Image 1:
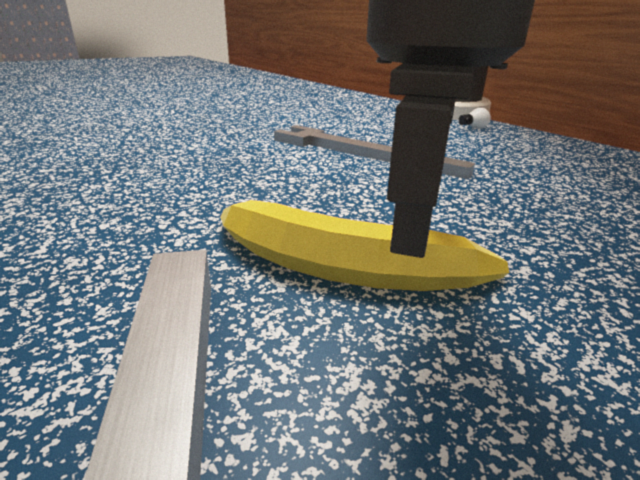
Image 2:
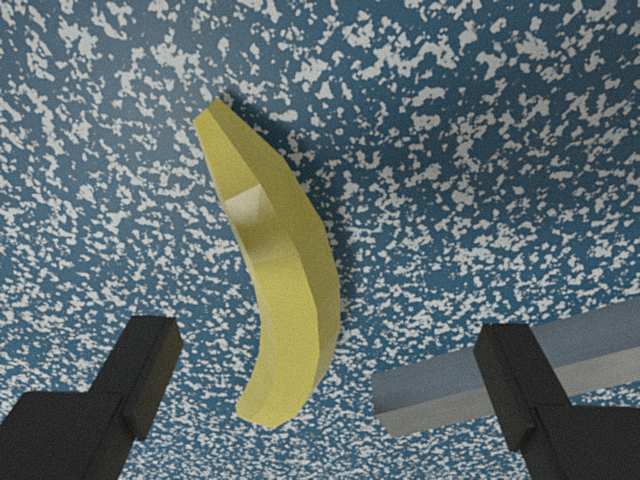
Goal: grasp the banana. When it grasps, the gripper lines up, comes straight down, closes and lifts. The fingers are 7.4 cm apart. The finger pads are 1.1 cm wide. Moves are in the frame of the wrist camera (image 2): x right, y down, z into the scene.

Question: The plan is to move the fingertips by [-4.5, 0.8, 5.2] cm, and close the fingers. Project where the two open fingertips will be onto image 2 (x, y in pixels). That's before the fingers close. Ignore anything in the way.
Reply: [115, 319] and [304, 324]

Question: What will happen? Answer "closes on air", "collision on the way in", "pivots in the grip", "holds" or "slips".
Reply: collision on the way in

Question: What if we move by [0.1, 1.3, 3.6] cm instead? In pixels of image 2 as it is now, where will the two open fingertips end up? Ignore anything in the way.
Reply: [222, 342] and [437, 347]
